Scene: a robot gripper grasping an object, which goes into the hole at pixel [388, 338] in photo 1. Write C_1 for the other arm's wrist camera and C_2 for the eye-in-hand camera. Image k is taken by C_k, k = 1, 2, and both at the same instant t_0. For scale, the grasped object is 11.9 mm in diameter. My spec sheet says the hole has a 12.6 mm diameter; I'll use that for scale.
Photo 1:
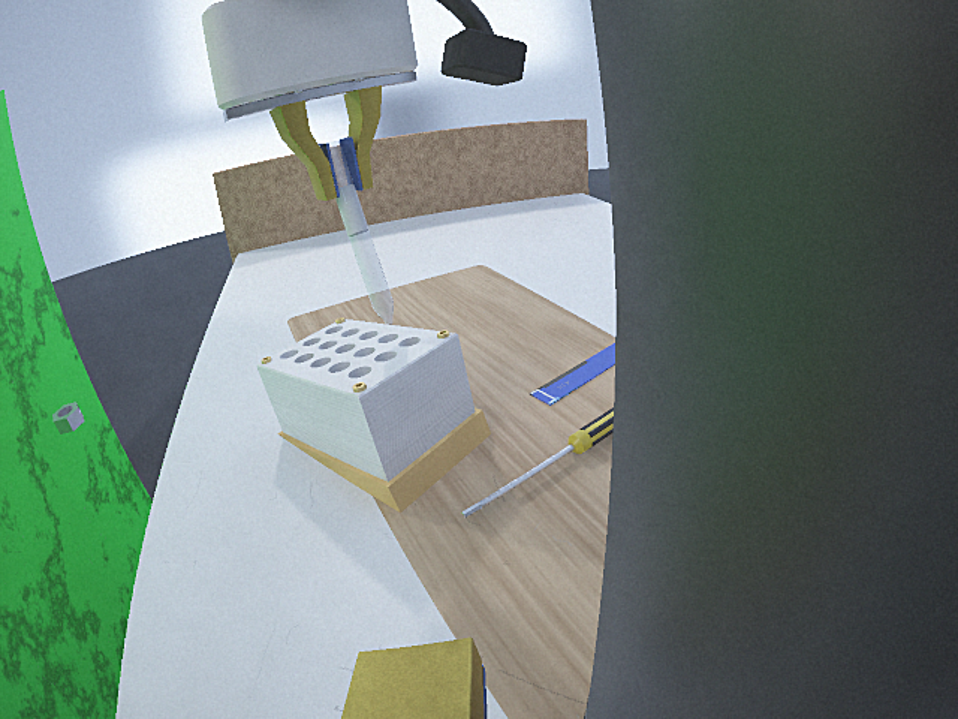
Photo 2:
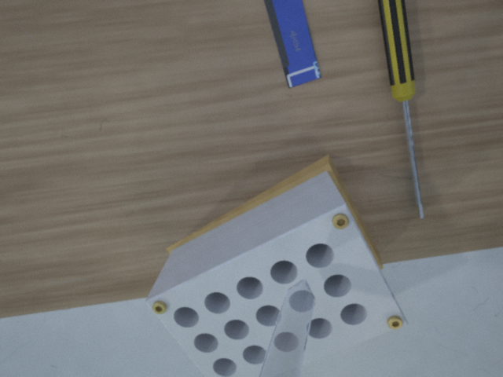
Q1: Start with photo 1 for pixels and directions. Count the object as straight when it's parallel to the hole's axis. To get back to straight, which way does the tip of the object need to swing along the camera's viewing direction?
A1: Away from the camera
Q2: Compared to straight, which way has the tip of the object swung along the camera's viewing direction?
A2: Toward the camera
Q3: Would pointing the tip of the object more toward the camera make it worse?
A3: Yes
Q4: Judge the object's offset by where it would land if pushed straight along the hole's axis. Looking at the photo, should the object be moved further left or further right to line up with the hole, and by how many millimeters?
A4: Further left, 3.3 mm
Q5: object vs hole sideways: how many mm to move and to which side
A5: 3.3 mm, left
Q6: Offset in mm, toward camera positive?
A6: 7.6 mm
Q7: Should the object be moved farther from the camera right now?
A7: Yes
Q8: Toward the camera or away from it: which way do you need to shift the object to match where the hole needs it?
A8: Away
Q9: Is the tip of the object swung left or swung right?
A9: It's swung right.
